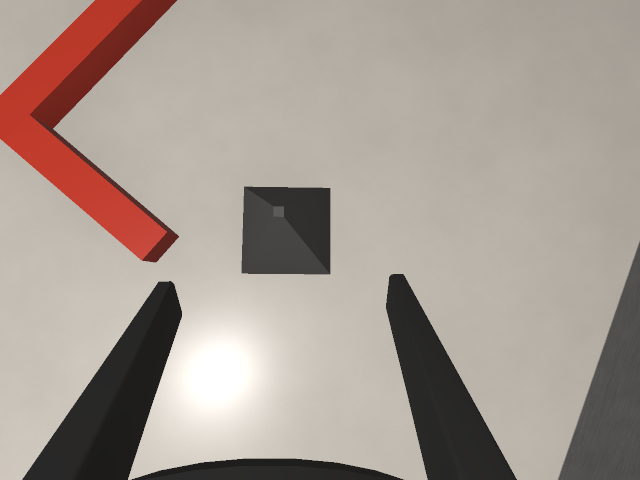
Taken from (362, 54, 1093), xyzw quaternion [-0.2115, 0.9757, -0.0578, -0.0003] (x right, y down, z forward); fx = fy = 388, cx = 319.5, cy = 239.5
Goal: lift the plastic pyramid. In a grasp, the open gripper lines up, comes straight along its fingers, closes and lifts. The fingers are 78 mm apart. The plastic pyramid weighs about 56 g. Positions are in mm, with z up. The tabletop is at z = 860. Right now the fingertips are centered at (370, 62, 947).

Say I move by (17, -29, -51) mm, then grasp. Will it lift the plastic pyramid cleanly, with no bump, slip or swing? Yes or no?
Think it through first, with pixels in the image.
Open fingertips: (207, 228) and (359, 224)
Their height above the table: 35 mm
Way in: clear.
The fingers overlap it by 15 mm from their tips.
Width at the pads: 28 mm
Once gripped, the pads press on it about 20° from head-on.
Weight: about 56 g
Center of mass: (284, 226)
The pads can hold that.
Answer: Yes
